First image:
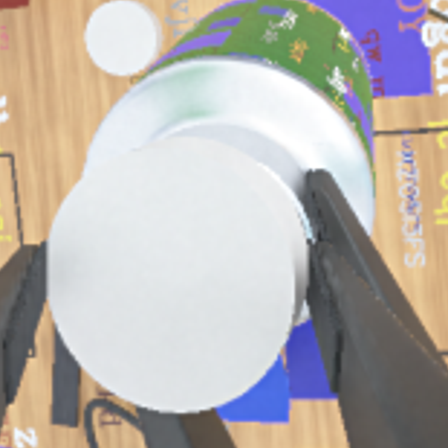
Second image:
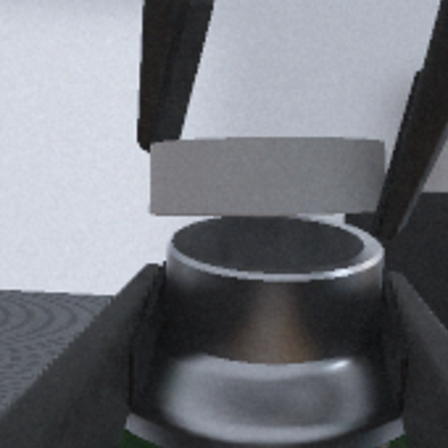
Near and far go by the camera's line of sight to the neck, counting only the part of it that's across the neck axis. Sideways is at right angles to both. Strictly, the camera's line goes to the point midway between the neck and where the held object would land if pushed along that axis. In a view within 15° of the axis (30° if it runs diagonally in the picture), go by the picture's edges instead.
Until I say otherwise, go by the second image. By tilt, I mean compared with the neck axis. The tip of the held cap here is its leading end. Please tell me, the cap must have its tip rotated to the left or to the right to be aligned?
To the left.
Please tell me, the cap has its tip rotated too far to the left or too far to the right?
Too far to the right.
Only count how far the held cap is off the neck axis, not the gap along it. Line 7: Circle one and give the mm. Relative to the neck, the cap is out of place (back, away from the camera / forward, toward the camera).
Back, away from the camera, 1.6 mm
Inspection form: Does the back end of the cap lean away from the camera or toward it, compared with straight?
The back end leans 12° away from the camera.
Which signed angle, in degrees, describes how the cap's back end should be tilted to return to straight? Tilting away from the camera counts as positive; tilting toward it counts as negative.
-12°
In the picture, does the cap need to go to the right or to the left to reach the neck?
It needs to go to the right.
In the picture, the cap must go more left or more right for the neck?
More right
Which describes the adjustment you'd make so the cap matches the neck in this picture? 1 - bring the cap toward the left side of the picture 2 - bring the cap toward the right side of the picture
2
